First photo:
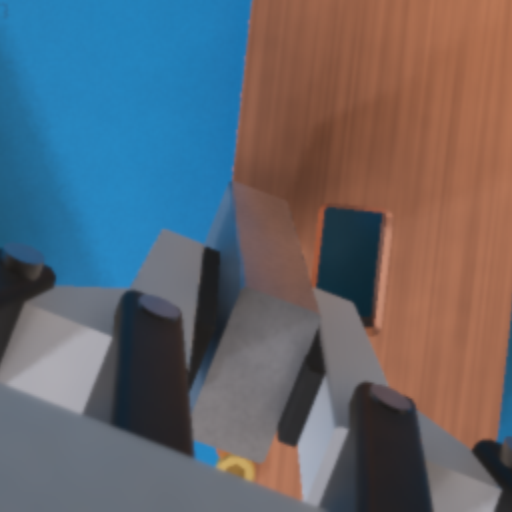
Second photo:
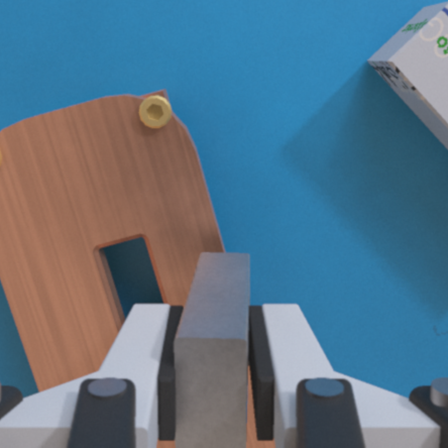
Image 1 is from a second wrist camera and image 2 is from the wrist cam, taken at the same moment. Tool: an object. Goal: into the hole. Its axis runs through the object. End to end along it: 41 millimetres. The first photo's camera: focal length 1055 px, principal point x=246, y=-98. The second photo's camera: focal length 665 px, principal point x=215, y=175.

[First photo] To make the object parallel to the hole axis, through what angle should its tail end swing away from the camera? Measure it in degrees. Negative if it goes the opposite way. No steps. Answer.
-2.1
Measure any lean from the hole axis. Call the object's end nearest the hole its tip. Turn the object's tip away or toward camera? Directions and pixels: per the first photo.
away
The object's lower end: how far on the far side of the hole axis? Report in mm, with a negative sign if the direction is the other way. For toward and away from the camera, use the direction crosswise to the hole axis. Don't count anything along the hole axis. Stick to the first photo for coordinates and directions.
-9.0
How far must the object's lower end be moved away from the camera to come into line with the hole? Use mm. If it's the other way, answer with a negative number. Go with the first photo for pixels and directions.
+9.0
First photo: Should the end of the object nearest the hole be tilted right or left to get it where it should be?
right
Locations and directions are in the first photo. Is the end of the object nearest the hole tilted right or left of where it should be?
left
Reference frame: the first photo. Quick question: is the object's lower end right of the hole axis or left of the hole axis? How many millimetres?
17.1 mm left
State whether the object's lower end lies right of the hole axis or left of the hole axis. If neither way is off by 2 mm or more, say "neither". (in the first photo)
left
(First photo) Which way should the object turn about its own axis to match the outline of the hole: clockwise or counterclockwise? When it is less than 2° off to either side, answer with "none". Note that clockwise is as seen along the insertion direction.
counterclockwise
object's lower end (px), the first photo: x=237, y=247
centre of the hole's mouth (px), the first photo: x=350, y=269
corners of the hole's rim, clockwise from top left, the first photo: x=325, y=208, x=387, y=215, x=375, y=331, x=312, y=324
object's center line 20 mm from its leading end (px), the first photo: x=243, y=300
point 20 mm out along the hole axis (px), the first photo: x=363, y=319
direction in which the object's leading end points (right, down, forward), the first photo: [-0.05, -0.03, 1.00]
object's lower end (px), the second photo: x=224, y=298
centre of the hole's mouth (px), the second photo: x=132, y=285
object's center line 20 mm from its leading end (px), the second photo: x=218, y=339
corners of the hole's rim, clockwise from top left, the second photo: x=96, y=249, x=143, y=237, x=168, y=320, x=122, y=332
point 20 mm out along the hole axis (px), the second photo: x=119, y=322
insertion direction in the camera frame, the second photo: [0.00, -0.18, 0.98]
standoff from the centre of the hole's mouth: 8.9 mm
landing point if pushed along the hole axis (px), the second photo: x=224, y=283
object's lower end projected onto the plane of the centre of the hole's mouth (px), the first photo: x=237, y=228
